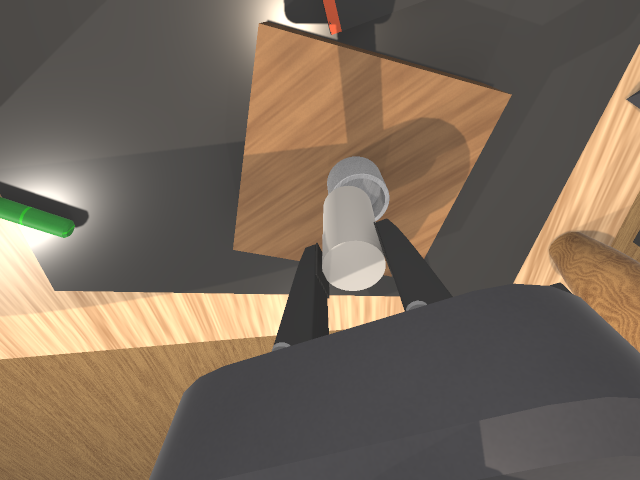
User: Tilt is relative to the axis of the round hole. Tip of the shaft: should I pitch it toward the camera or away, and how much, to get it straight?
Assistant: Toward, 2.4°
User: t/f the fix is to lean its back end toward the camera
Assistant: false
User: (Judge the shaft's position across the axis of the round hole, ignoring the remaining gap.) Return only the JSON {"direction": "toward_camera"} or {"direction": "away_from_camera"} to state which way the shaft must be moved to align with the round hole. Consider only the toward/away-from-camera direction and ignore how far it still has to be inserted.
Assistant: {"direction": "away_from_camera"}
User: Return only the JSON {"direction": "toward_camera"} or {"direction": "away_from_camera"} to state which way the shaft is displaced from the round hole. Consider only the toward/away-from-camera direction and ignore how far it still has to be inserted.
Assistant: {"direction": "toward_camera"}
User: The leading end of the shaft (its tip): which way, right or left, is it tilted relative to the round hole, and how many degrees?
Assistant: Right, 2.4°
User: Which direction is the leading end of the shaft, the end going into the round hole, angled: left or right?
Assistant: right
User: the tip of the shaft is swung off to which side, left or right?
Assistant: right
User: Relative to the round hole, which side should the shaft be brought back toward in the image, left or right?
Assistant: Right
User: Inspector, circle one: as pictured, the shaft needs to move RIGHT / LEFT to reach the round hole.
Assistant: Right
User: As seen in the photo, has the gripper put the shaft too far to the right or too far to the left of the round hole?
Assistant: It has put it too far to the left.
